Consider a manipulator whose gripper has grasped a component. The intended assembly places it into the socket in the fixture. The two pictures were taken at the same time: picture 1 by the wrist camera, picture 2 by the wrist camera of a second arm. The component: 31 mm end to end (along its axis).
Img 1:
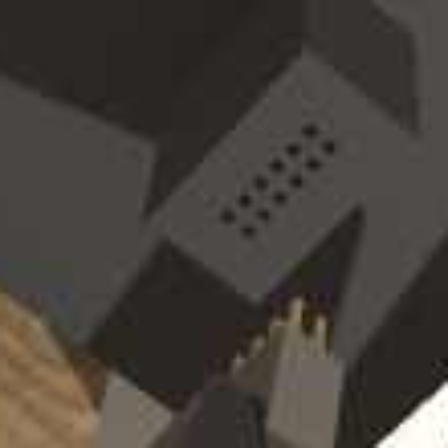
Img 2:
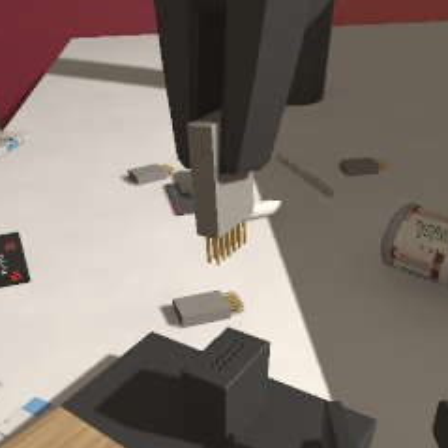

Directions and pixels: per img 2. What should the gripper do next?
Tilt the component's back end 3 deg right and 2 deg towards the camera, pivoting on its tip. Then push it straight in.
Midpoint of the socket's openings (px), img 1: (277, 183)
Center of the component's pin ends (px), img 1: (260, 359)
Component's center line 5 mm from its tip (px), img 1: (254, 389)
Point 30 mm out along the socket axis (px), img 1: (262, 342)
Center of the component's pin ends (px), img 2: (227, 252)
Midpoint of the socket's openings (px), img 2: (227, 355)
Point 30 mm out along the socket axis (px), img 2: (227, 261)
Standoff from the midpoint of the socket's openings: 32.6 mm
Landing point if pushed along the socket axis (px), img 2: (226, 355)
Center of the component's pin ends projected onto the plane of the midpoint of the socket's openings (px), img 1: (277, 183)

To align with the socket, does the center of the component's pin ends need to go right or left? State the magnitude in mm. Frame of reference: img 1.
Right, 0.1 mm
